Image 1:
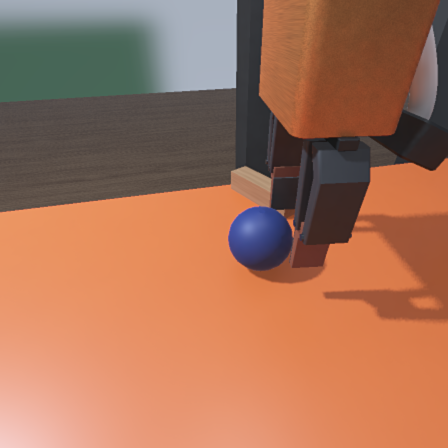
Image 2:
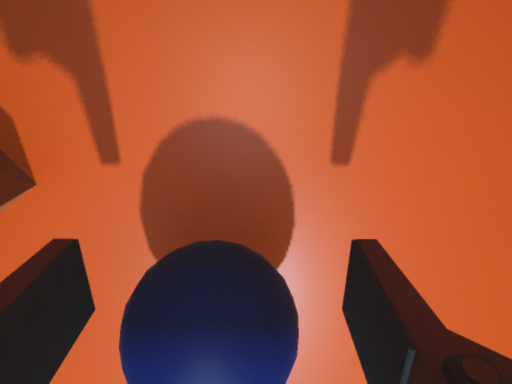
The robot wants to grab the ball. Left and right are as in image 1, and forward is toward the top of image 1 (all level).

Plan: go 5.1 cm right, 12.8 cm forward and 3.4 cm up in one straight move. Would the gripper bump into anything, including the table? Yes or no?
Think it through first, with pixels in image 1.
Path of the gripper's tip: (292, 232) to (318, 140)
Height above the table: 3.6 cm to 7.0 cm
Nothing is in the way.
Answer: No
